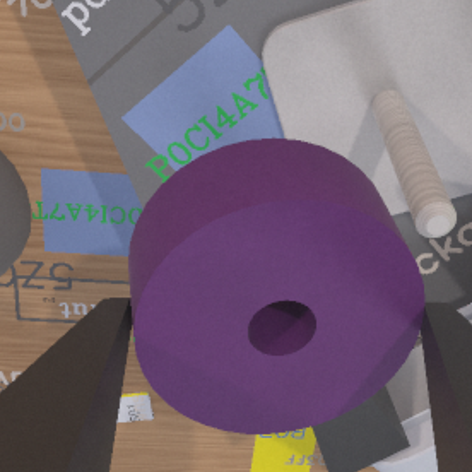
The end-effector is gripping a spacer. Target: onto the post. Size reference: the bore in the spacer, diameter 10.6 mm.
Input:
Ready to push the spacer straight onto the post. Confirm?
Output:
Not yet. Tilt the spacer's tail end 6 degrees to the left, pivoting on its leading end. Move the spacer 33.0 mm to the right and 26.1 mm further from the camera. Then slide it straight on.
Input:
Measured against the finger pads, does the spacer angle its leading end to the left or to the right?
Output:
Left
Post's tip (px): [438, 225]
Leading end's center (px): [261, 259]
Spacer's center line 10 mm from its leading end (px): [272, 294]
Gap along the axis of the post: 33.1 mm
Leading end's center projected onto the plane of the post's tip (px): [251, 164]
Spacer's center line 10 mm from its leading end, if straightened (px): [265, 294]
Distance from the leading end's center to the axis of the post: 42.0 mm
